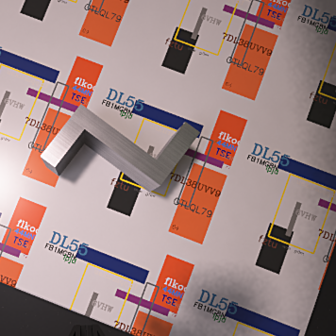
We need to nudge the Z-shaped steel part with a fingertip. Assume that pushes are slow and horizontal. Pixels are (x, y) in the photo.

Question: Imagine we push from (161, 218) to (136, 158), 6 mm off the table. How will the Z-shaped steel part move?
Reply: It slides, and turns counterclockwise by about 15° (seen from above).
